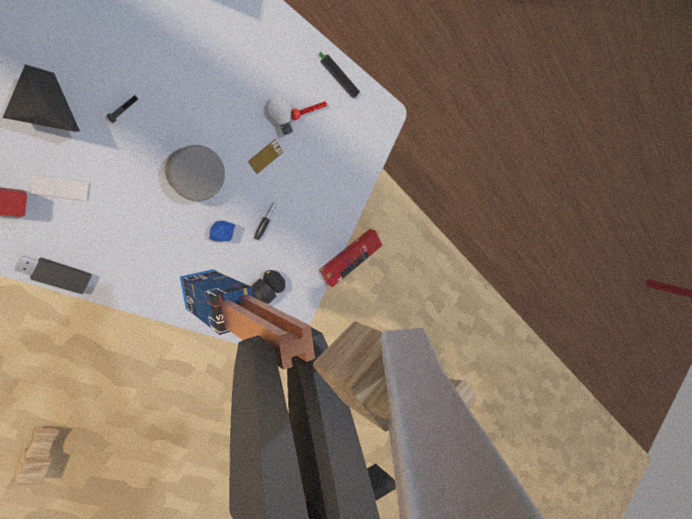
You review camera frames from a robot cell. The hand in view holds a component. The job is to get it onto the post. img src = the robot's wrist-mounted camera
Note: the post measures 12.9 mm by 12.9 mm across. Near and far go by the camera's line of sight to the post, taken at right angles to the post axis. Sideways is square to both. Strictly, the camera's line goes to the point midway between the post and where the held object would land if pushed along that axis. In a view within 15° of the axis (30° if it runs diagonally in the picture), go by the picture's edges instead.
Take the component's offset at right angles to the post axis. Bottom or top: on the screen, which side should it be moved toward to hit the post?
bottom
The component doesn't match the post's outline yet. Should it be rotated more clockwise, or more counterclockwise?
It should be rotated more clockwise.
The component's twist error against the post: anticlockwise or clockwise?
The twist error is anticlockwise.
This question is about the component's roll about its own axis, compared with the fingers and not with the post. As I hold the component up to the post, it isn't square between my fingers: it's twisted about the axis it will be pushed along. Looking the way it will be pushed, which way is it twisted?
Counterclockwise
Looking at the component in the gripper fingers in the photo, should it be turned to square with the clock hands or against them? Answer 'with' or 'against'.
with
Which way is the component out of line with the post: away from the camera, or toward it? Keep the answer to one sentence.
It is out of line away from the camera.
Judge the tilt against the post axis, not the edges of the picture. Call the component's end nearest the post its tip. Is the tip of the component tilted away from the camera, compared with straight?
Yes
